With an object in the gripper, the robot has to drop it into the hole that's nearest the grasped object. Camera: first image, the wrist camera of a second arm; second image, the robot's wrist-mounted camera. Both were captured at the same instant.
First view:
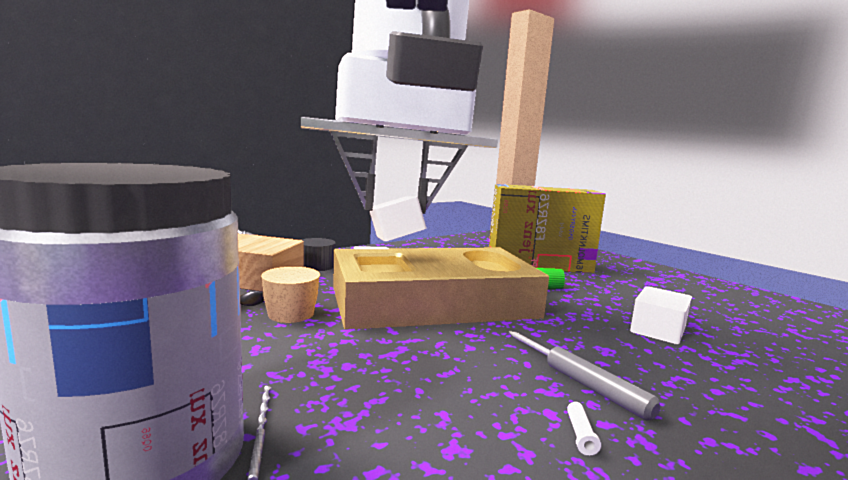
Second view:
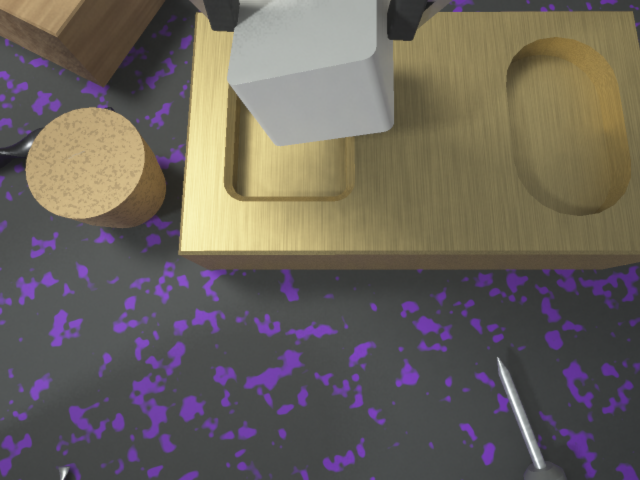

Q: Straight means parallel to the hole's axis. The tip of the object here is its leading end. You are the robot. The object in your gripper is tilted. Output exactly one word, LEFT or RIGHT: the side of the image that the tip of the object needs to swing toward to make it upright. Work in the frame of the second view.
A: LEFT
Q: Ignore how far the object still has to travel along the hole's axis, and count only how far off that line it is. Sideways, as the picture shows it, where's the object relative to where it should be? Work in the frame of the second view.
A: Too far right
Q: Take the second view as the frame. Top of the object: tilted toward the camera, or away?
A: Away
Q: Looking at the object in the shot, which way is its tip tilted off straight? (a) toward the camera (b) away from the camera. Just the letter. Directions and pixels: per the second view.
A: a
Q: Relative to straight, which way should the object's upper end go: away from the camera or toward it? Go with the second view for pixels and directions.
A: Its upper end should go toward the camera.
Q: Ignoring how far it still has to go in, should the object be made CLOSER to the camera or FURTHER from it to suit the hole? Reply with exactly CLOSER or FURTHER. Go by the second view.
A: CLOSER
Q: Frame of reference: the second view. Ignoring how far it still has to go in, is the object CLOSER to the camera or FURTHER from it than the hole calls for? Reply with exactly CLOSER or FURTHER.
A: FURTHER
